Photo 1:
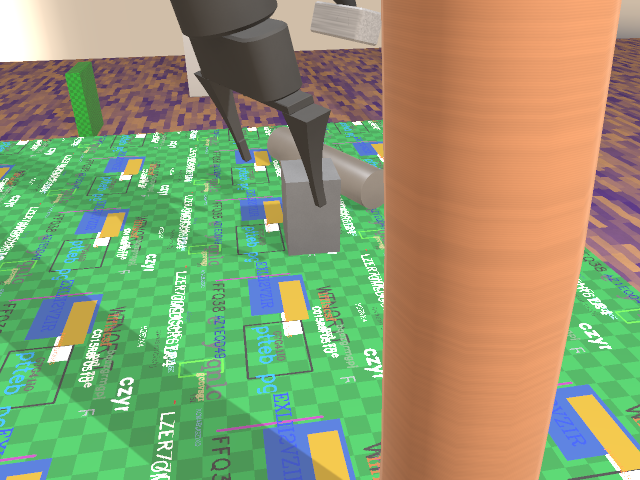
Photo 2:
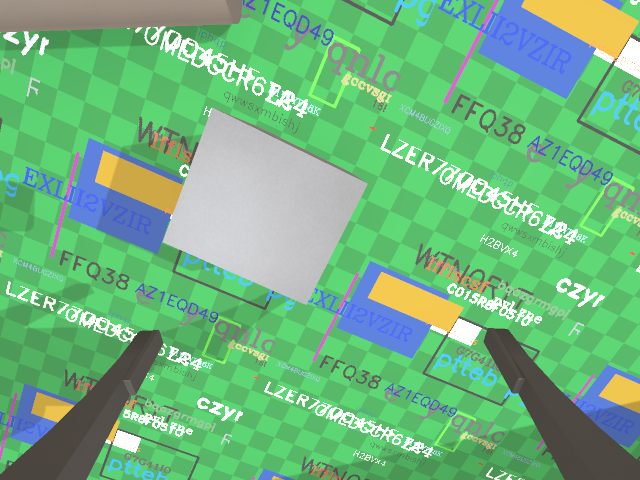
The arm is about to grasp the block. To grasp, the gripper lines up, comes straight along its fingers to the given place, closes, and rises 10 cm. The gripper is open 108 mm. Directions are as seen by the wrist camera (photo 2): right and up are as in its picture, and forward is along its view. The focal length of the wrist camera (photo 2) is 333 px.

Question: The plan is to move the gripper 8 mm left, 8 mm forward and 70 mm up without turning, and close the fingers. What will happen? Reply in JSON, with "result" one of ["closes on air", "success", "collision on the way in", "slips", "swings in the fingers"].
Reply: {"result": "slips"}

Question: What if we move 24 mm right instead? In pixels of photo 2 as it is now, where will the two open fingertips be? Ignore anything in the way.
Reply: [233, 335] and [556, 334]

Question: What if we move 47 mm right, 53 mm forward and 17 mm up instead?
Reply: [307, 271] and [526, 269]

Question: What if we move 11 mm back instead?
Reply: [143, 346] and [503, 345]

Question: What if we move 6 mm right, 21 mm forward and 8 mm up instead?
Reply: [201, 299] and [473, 298]

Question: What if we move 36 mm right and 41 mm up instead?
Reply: [269, 214] and [593, 211]

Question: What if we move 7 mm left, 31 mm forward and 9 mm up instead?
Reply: [180, 293] and [432, 292]

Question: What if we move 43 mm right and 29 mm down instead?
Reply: [289, 423] and [612, 422]

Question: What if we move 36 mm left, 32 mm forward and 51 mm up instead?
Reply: [114, 196] and [365, 194]
